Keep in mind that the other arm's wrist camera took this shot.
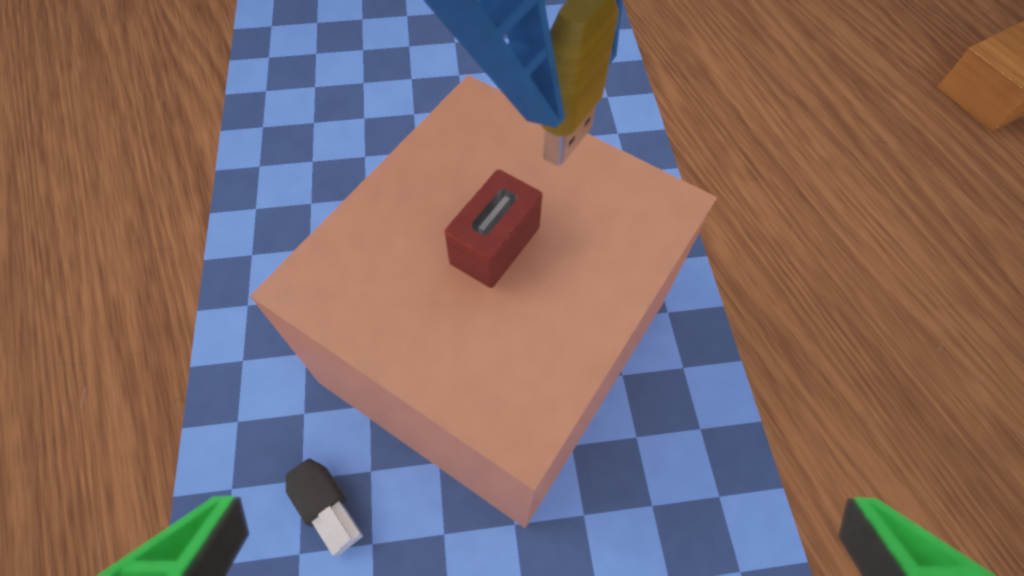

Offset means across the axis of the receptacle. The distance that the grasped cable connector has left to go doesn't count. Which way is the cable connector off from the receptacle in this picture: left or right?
right
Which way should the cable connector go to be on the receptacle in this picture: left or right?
left
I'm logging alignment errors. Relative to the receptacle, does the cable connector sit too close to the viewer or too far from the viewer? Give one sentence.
It sits too far from the viewer.
